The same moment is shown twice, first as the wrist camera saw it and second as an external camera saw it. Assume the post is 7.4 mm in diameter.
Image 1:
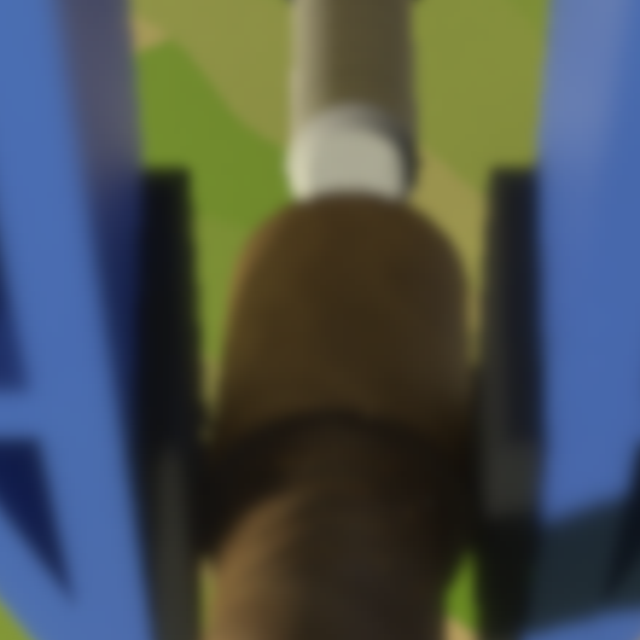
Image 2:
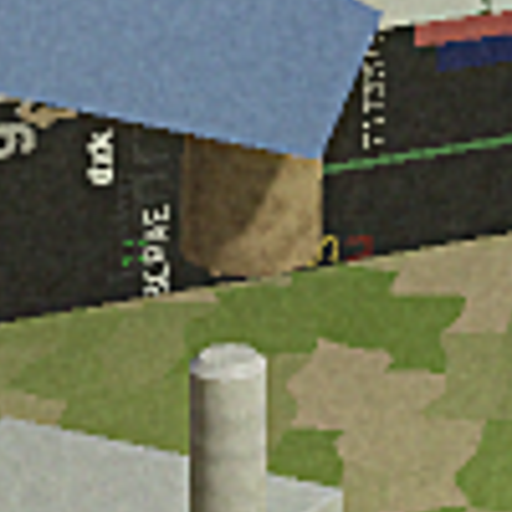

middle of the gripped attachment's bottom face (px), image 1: [350, 298]
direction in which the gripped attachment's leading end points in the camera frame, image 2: [-0.06, 0.96, 0.28]

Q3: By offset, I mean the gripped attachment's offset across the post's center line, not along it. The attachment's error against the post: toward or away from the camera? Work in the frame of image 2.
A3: Away

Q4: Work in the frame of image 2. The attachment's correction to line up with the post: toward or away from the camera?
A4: Toward
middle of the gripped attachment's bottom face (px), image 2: [251, 251]
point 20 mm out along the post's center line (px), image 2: [226, 158]
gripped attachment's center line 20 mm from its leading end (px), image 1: [337, 492]
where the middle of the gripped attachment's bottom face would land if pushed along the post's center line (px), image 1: [350, 215]
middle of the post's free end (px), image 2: [228, 355]
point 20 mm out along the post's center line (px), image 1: [355, 345]
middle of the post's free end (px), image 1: [354, 175]
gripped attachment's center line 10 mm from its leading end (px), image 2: [252, 153]
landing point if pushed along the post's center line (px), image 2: [251, 350]
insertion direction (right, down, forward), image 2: [-0.04, 0.97, 0.26]
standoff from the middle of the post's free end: 10.2 mm

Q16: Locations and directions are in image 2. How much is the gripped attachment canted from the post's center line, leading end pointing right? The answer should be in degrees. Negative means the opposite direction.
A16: -1

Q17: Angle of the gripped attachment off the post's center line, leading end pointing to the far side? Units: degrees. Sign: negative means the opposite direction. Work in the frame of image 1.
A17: 0
